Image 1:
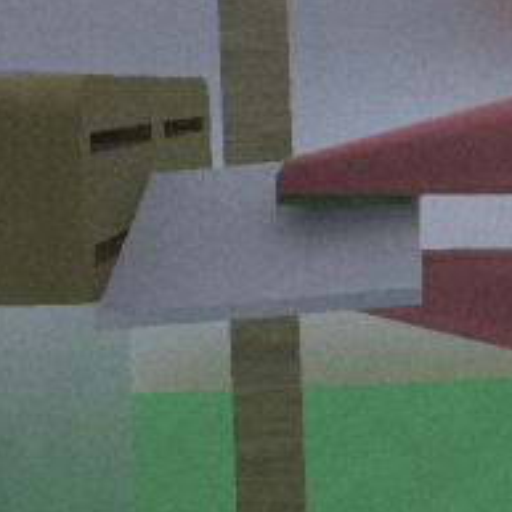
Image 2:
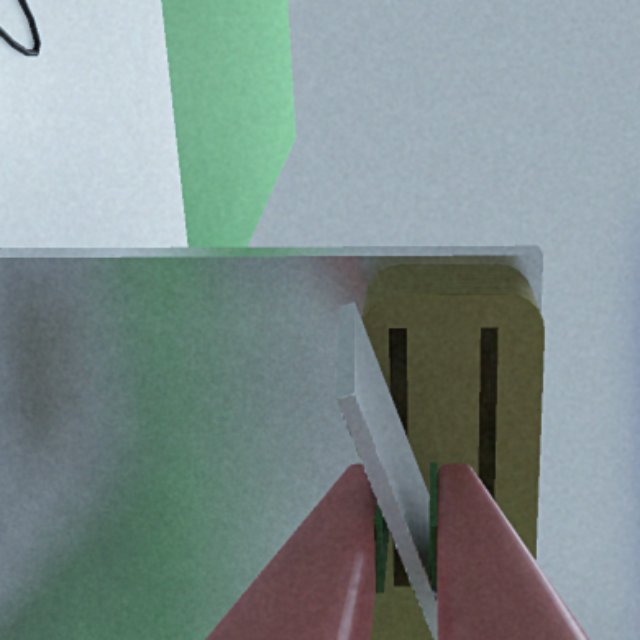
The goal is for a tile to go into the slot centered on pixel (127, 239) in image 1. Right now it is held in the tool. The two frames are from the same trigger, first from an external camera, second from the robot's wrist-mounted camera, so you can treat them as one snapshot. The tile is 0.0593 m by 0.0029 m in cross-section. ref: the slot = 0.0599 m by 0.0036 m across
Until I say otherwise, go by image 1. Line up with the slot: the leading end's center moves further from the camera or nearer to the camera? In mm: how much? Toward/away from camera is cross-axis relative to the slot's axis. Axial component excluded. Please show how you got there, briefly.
Image 1: leading end at (126, 244), slot at (127, 239)
Image 2: leading end at (398, 434), slot at (399, 463)
Let g be the gap along the axis, d the offset away from image 1's camera, and s the offset downward in image 1
s ≈ 0.9 mm
In image 1 it looks -0.2 mm out along the axis: 0.98 g + 0.18 d = -0.2
In image 2 it looks -6.0 mm out along the axis: 0.44 g + 0.9 d - 0.04 s = -6.0
Solving: g = 1.1 mm, d = -7.2 mm
=> Further, 7.2 mm

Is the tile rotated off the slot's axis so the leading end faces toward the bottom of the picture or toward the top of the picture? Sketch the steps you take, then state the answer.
Leading end at (126, 244)
50 mm back along its center line: (412, 219)
If it were straight, that would be at (413, 235)
The difference has a component of 16.0 px toward the top of the picture
At about 5.85 px/mm, that's 16.0 / 5.85 = 2.7 mm
Its back end leans asin(2.7 / 50) = 3° that way, so its leading end points toward the bottom of the picture
=> Down

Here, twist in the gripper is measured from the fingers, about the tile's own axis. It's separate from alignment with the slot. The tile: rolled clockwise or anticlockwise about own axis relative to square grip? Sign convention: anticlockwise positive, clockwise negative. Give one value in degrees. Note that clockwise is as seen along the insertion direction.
+19

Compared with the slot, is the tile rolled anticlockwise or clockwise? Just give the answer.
Anticlockwise

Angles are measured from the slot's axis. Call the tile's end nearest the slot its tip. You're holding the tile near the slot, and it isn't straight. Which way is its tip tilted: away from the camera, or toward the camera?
away

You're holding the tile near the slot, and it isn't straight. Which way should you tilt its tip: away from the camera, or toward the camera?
toward
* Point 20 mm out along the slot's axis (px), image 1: (238, 236)
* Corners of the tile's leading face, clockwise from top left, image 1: (151, 173), (153, 187), (97, 331), (94, 314)
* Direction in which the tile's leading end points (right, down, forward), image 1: [-0.99, 0.10, 0.09]
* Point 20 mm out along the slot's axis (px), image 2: (398, 509)
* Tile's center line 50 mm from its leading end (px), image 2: (410, 555)
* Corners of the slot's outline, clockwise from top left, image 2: (388, 327), (406, 327), (409, 586), (393, 586)
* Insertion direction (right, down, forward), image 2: [-0.02, -0.36, 0.93]
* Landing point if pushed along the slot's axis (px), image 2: (398, 432)
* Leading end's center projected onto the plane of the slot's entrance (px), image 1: (120, 244)

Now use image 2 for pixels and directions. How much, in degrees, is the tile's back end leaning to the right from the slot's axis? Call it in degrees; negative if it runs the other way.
+3

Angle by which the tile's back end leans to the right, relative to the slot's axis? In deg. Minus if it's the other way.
+3
